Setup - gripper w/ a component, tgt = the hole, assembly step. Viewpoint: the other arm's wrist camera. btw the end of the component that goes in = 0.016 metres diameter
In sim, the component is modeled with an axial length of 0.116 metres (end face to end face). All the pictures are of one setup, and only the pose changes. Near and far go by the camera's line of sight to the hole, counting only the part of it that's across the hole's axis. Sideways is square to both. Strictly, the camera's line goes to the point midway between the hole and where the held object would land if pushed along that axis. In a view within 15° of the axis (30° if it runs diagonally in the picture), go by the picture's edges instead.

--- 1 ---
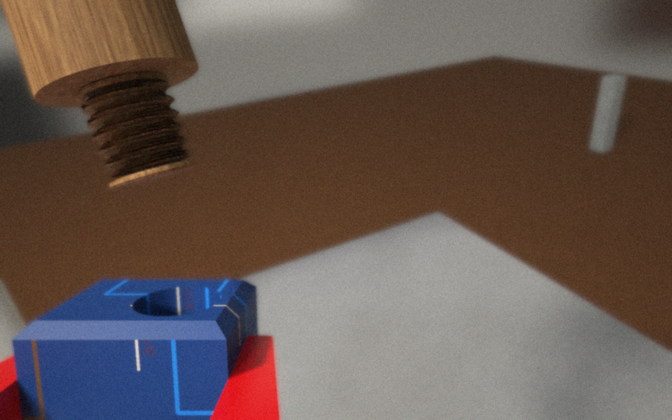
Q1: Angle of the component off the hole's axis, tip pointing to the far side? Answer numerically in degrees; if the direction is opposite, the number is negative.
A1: -7
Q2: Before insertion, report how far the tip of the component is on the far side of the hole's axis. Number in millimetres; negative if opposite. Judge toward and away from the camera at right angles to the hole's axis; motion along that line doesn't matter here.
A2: -2.9
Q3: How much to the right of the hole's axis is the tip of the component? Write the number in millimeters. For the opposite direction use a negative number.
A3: -2.7

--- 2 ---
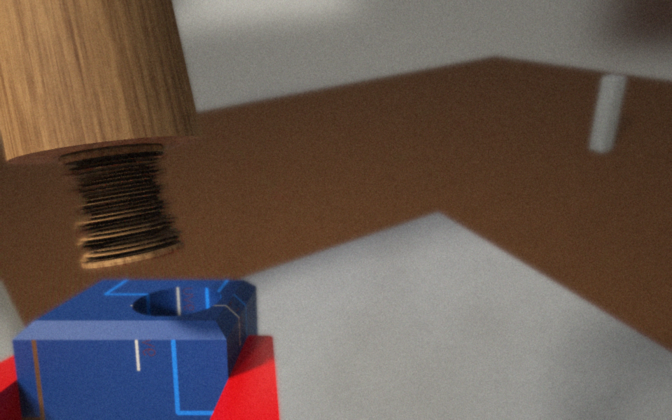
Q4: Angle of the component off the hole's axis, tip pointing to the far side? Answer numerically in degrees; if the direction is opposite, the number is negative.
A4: -6
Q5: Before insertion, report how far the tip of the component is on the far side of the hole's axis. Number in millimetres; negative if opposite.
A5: -14.6
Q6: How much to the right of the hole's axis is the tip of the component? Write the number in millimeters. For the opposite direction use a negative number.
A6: -6.5

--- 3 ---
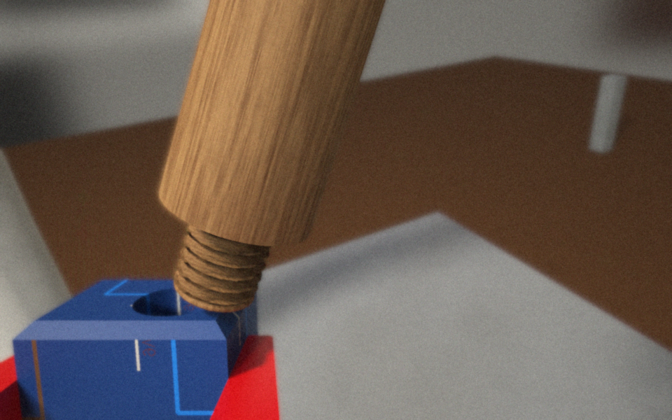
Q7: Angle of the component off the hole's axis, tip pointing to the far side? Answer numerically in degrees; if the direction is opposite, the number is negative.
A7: 15
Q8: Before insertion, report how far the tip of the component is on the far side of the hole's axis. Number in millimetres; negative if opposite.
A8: -5.9
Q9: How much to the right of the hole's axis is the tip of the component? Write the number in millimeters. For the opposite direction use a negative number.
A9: 6.9

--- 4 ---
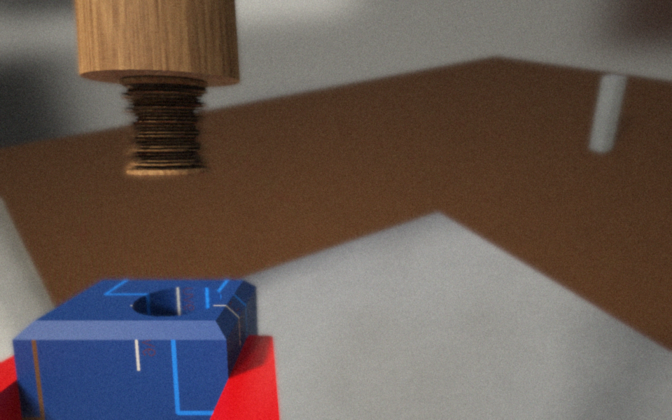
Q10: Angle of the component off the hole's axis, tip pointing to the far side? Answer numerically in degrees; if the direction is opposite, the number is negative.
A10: 0
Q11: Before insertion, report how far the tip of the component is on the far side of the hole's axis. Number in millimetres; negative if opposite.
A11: 0.0
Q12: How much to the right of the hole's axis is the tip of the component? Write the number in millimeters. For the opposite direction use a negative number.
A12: 0.0

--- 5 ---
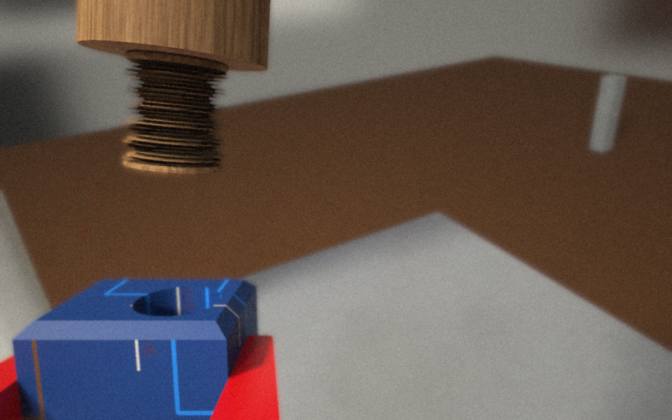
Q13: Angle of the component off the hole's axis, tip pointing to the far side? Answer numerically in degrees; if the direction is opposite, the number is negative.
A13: 4
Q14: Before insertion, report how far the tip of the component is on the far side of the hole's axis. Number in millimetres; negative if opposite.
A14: -14.0
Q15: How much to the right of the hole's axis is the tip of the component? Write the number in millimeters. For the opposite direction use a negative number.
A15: 0.8

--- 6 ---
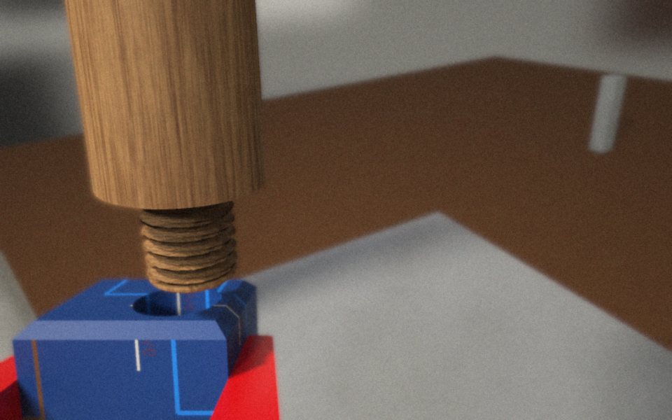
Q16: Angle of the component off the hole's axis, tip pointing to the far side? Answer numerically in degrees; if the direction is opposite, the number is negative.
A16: 11
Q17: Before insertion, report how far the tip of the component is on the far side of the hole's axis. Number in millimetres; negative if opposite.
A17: -9.0
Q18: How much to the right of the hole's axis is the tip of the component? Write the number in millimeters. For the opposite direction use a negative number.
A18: 3.2

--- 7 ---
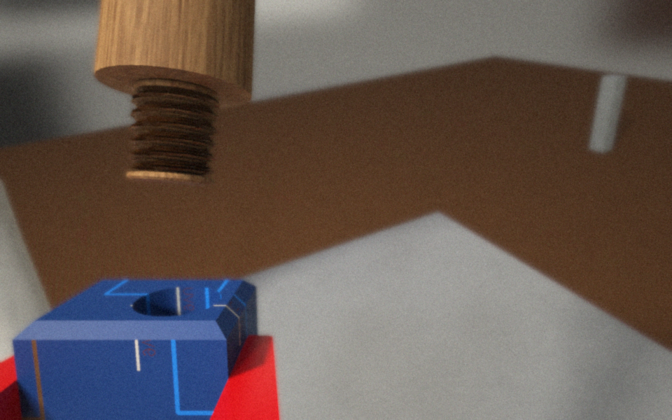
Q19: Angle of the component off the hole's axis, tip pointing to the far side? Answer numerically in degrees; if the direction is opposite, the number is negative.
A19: -8
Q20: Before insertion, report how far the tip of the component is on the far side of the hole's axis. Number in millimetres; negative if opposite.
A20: -2.8
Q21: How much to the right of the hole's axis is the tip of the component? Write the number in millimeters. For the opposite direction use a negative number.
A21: 0.1

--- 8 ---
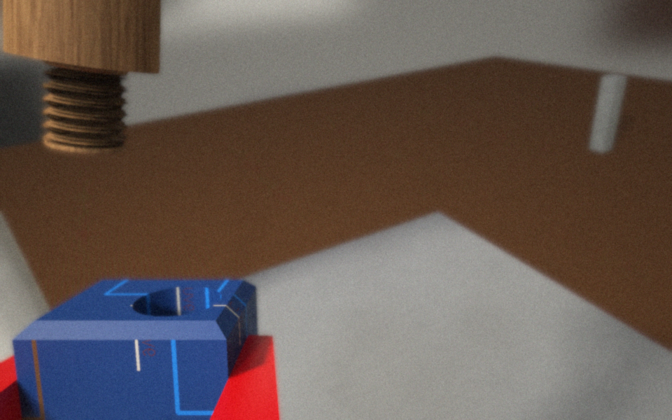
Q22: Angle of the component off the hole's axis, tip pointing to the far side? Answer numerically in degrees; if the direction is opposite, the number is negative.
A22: 10
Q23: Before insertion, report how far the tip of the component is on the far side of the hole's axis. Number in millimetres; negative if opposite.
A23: 19.1
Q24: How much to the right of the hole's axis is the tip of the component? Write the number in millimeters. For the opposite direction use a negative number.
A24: -14.9
